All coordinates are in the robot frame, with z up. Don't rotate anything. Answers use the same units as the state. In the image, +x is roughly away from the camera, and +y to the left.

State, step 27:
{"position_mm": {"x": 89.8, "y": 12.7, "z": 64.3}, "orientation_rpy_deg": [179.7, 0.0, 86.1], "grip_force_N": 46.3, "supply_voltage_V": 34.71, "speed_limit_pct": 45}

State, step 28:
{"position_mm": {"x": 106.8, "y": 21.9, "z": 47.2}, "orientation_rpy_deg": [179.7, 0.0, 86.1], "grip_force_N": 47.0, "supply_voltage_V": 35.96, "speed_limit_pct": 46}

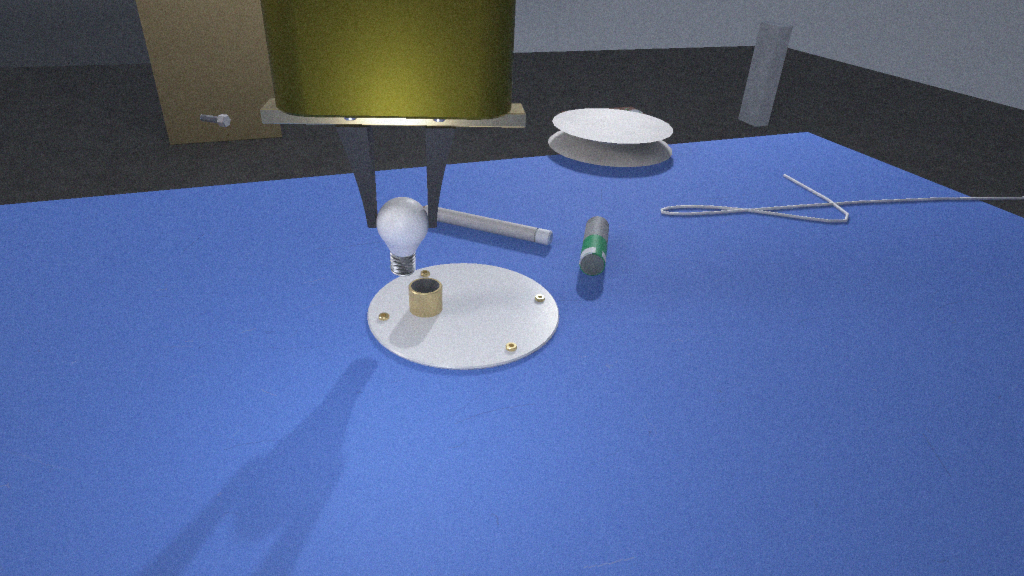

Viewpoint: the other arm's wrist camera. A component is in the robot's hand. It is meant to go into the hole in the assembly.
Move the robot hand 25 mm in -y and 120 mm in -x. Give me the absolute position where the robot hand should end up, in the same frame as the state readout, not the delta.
{"x": -13.2, "y": -3.1, "z": 47.2}
